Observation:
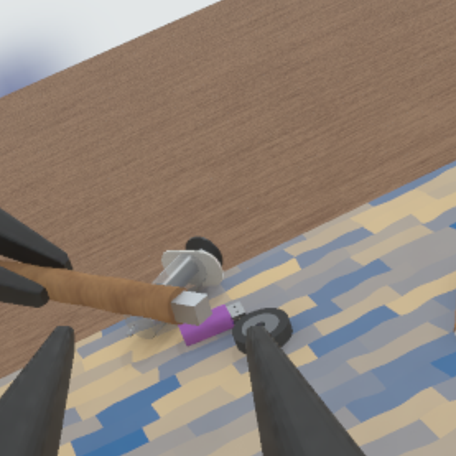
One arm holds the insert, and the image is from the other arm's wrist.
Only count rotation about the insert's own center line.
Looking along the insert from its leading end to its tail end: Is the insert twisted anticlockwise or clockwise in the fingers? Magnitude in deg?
14.7 deg clockwise
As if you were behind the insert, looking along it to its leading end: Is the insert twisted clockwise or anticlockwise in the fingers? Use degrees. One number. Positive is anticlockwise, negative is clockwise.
14.7
